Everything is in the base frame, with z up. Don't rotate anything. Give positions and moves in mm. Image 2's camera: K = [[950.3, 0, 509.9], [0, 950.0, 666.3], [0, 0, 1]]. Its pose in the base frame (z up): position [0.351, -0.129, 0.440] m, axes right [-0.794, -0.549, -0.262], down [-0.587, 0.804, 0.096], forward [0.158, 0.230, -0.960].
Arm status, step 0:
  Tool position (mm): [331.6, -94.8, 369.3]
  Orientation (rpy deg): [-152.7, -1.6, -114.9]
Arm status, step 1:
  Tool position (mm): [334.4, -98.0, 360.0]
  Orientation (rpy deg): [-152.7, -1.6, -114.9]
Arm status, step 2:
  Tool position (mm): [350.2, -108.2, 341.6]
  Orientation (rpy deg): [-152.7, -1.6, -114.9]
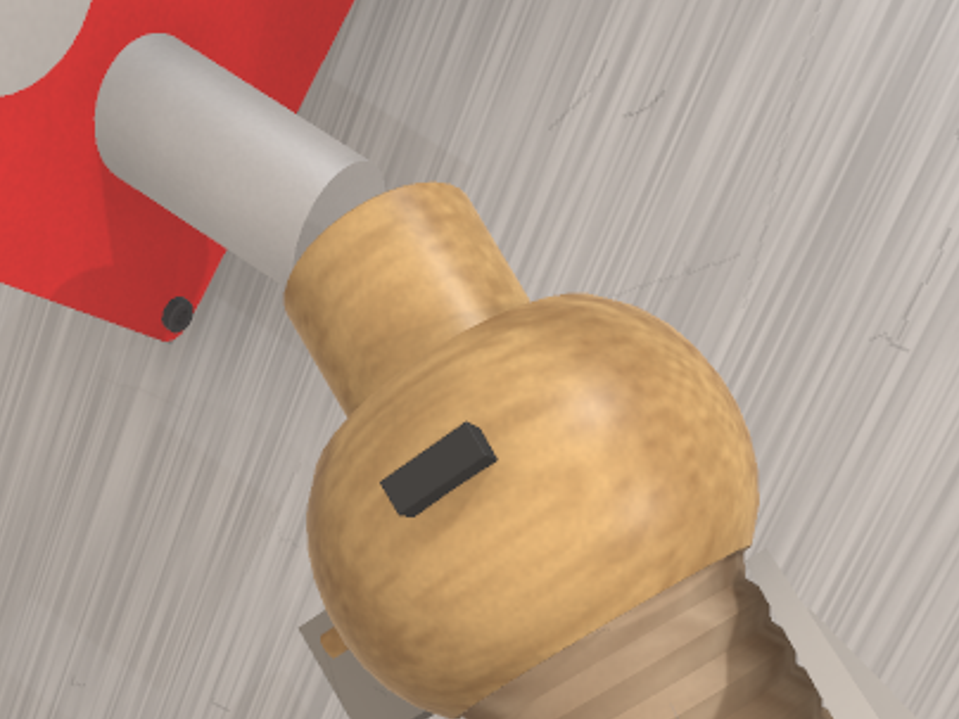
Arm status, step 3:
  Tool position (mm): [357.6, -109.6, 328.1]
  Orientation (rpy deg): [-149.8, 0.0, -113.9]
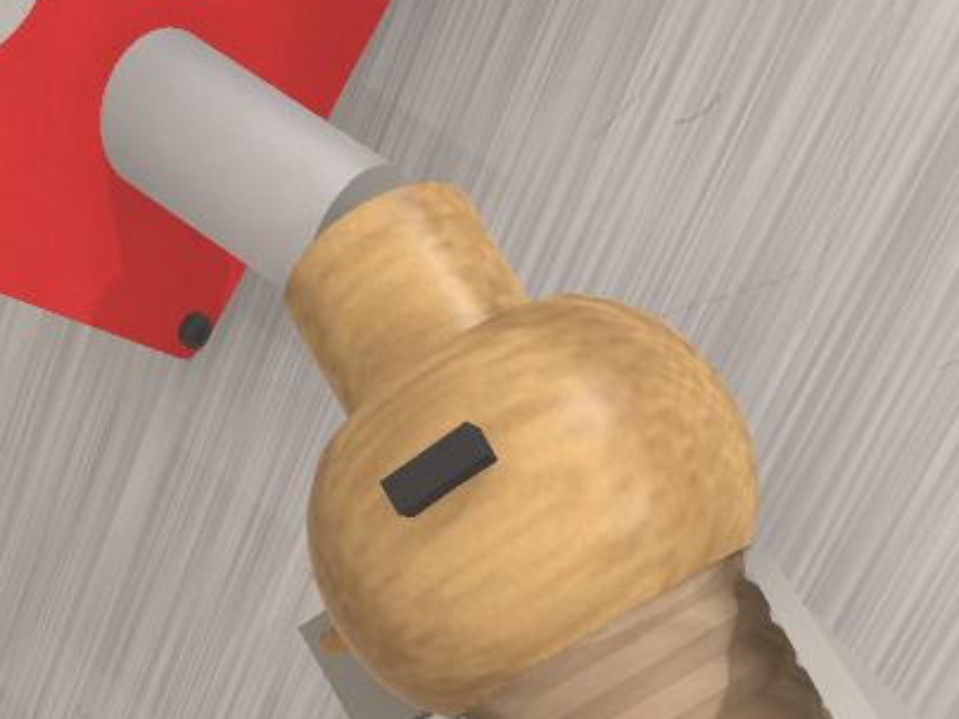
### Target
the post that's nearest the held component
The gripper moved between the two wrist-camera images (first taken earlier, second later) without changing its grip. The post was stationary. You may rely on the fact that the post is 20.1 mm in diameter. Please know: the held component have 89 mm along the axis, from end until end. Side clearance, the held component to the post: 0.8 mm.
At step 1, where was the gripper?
[334.4, -98.0, 360.0]
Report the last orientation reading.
[-149.8, 0.0, -113.9]
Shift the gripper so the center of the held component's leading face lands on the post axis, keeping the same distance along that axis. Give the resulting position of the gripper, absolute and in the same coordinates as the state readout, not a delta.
[357.6, -110.1, 322.9]
